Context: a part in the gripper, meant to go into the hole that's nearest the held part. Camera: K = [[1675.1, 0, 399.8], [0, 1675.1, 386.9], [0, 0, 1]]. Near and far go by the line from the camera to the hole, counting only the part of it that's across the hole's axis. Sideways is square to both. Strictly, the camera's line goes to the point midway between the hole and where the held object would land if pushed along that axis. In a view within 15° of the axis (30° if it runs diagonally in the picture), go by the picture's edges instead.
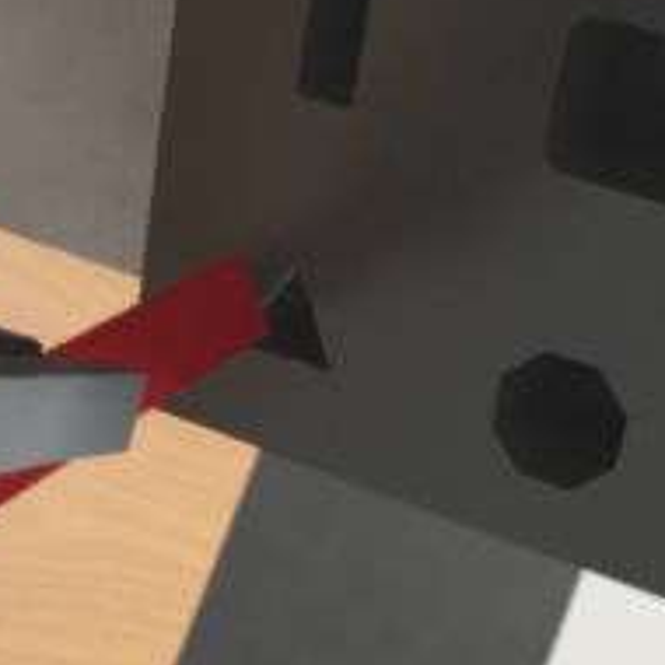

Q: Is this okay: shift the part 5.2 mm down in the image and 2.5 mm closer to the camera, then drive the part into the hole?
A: Not yet. Tilt the part's tail end 2° up in the image and 2° farther from the camera, pivoting on its tip. Turn it 2° clockwise, as seen from its tail end. Then make that move, and slide it straight in.
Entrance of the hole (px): (286, 327)
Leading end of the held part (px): (233, 298)
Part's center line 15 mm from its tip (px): (162, 339)
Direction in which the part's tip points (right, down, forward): [0.37, -0.31, 0.88]
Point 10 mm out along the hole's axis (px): (238, 354)
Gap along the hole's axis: 2.4 mm
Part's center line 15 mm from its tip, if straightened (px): (155, 336)
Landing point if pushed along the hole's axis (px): (245, 292)
